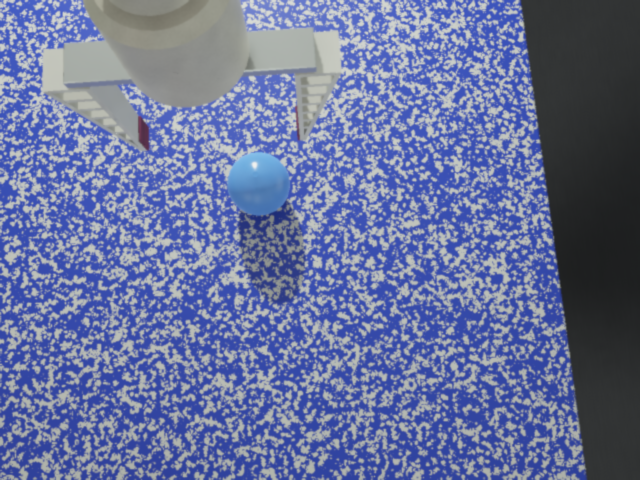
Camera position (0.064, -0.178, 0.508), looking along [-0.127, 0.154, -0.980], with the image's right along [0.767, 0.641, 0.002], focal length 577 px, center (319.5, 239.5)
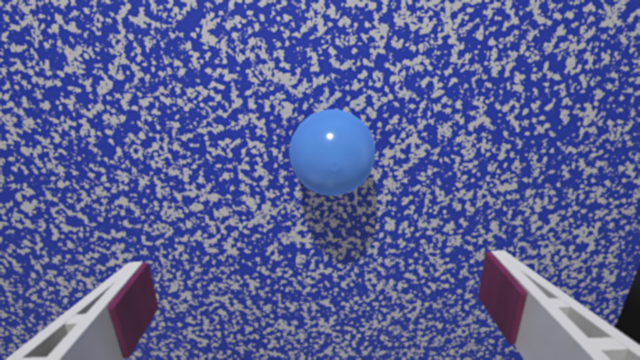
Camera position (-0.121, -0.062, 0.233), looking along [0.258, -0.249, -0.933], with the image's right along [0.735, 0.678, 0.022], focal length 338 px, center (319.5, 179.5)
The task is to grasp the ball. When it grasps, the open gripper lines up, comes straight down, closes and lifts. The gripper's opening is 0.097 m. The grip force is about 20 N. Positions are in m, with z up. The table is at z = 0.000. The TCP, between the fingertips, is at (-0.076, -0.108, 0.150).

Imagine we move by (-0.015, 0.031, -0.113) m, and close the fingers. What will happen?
A finger catches its edge, and pushes it aside.

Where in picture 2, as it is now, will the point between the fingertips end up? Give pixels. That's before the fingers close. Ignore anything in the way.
(331, 107)

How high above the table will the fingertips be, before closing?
0.037 m

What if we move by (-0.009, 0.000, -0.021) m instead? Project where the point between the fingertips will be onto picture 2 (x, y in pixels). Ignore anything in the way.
(298, 226)
